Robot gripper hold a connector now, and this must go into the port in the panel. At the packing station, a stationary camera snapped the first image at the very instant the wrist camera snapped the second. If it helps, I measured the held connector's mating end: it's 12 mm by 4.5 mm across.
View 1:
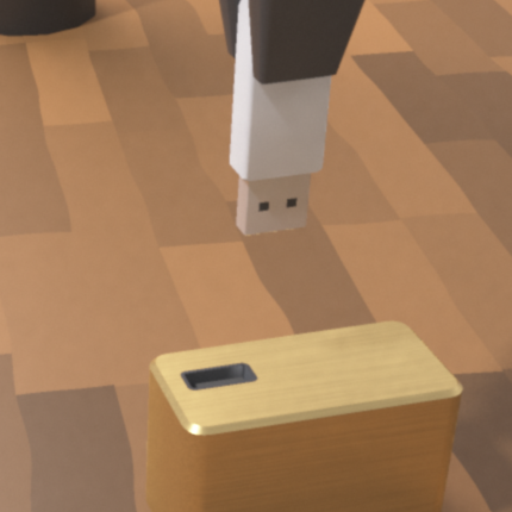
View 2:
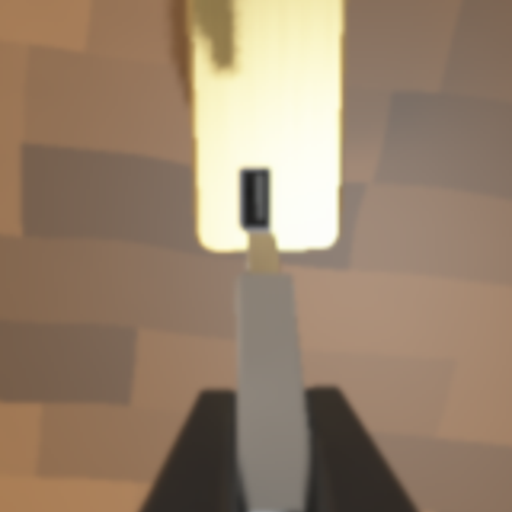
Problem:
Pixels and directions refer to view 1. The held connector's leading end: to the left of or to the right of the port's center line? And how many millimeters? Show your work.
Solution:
Tip at [270, 226], port at [218, 376]
Gap along the axis ≈ 32.6 mm
Pushed straight in, it lands at [259, 371]
Its miss has a component of 40.4 px right
Scale that way ≈ 5.2 px/mm
Offset = 40.4 / 5.2 = 7.8 mm
Answer: right, 7.8 mm
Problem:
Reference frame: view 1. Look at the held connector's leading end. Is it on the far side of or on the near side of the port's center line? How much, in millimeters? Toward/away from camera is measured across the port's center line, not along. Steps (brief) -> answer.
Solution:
View 1: tip at [270, 226], port at [218, 376]
View 2: tip at [262, 265], port at [255, 199]
Let g be the gap along the axis, d the offset away from view 1's camera, and s the offset to the right in view 1
s ≈ 7.8 mm
In view 1 it looks 28.5 mm out along the axis: 0.82 g + 0.57 d - 0.01 s = 28.5
In view 2 it looks 0.5 mm across the axis (right is positive): -0.91 d + 0.42 s = 0.5
Solving: g = 32.7 mm, d = 3.1 mm
Answer: far side, 3.1 mm
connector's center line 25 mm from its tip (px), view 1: [280, 101]
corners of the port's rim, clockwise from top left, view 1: [183, 373], [244, 364], [254, 379], [192, 388]
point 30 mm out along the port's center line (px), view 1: [226, 243]
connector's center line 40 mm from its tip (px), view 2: [272, 483]
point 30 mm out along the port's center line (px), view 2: [260, 301]
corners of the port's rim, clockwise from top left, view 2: [240, 169], [269, 168], [269, 228], [241, 229]
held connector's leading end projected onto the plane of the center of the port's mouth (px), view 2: [256, 159]
